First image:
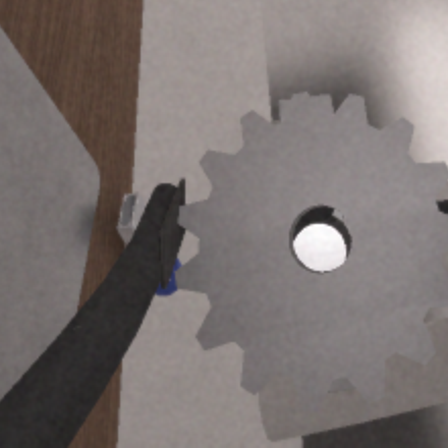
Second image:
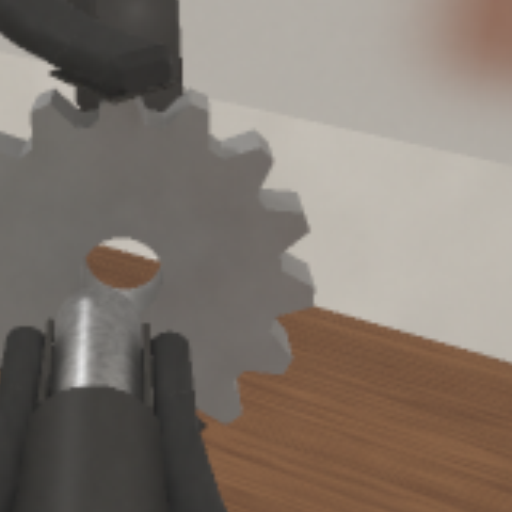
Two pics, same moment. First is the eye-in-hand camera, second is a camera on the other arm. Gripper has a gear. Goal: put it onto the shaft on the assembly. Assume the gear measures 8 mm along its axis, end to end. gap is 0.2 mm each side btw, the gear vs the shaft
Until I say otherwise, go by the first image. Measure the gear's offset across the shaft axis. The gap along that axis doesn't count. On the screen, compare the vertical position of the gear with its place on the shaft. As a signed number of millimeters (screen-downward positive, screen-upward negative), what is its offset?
-3 mm
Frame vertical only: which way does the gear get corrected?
Toward the bottom
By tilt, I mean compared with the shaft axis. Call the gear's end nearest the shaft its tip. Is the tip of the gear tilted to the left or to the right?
The tip is tilted to the right.
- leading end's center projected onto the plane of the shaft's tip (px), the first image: (322, 236)
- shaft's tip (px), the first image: (318, 252)
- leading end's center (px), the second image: (121, 276)
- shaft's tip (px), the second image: (98, 325)
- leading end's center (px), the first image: (322, 238)
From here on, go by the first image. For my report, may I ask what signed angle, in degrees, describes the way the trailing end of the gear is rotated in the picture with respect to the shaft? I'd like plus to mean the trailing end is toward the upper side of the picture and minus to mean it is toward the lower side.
+2°
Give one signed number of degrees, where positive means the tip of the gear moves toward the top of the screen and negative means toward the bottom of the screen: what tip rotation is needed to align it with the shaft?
2
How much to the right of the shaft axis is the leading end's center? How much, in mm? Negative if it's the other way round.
1
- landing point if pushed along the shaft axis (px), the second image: (121, 318)
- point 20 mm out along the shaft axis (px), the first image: (318, 259)
